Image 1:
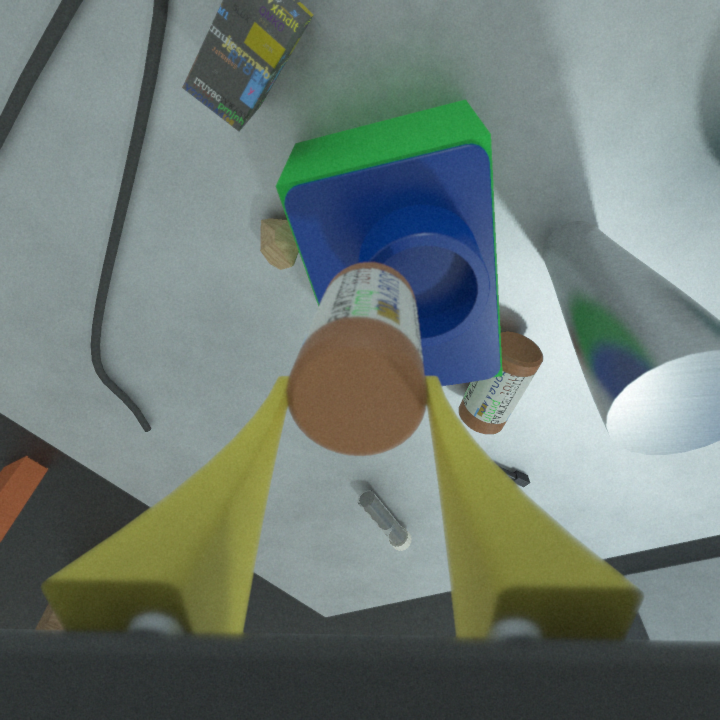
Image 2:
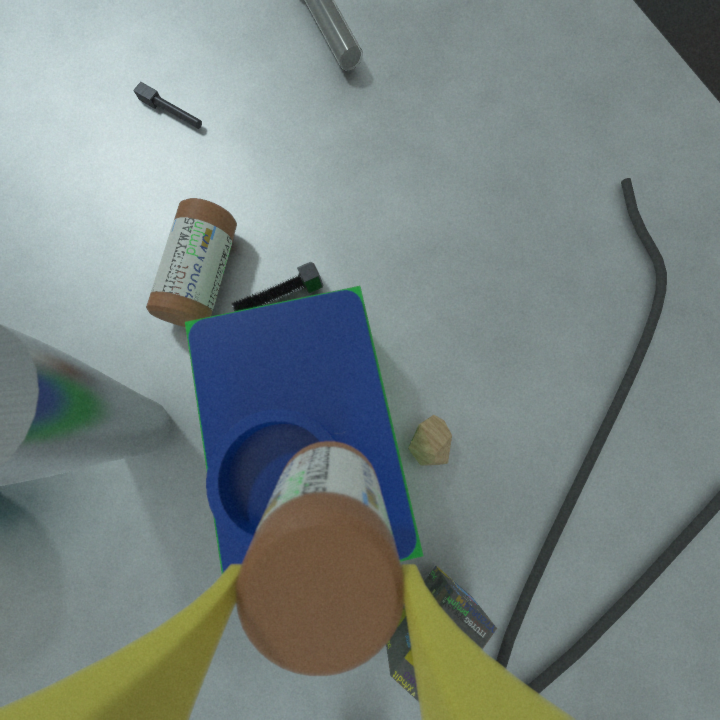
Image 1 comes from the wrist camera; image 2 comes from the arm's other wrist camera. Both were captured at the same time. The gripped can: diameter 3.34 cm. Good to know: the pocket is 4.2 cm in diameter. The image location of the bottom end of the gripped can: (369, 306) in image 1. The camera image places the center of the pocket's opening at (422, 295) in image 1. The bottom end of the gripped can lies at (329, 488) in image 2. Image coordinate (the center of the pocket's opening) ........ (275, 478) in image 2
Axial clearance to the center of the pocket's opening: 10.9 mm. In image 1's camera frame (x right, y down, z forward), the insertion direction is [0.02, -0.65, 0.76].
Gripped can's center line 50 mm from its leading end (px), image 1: (360, 370)
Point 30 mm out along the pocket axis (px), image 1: (430, 344)
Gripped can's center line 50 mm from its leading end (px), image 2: (323, 558)
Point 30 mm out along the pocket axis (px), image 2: (257, 484)
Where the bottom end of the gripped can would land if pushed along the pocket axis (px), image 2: (331, 486)
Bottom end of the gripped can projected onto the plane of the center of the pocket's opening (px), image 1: (369, 290)

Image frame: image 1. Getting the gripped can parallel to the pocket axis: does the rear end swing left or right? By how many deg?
Right, 1°

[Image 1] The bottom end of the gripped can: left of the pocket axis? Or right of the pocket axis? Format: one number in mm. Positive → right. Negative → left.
-20

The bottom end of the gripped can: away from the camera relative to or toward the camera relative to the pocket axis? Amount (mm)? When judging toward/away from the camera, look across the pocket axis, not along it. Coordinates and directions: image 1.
Toward, 5 mm

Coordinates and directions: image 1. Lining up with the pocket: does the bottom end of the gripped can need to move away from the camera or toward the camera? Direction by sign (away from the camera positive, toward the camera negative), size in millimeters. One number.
5

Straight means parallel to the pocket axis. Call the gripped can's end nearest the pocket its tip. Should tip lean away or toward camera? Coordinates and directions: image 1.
toward

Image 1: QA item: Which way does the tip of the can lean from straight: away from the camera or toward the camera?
The tip leans 14° away from the camera.
